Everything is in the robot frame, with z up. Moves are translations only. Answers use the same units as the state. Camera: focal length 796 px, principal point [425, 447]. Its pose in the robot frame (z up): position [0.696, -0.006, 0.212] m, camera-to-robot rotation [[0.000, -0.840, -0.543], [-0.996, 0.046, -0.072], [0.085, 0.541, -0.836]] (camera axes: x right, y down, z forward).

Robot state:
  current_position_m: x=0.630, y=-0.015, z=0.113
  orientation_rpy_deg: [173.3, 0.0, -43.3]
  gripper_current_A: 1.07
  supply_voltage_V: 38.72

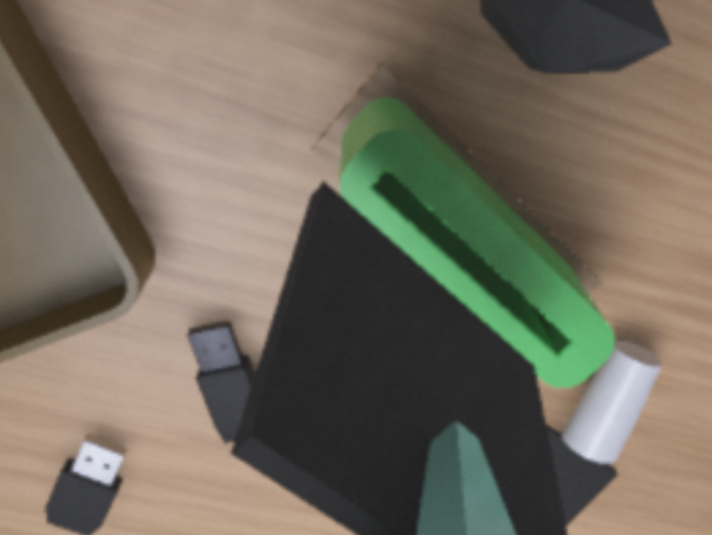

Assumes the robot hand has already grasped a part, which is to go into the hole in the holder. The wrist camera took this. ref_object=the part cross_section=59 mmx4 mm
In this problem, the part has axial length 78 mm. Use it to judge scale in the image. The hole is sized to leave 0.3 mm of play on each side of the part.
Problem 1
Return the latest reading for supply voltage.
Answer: 38.72 V
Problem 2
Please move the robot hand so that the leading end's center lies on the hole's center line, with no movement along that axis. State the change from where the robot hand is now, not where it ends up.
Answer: x=-0.003, y=-0.012, z=0.000
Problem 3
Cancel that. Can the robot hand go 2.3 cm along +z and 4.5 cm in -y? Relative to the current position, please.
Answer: x=0.000, y=-0.045, z=0.023
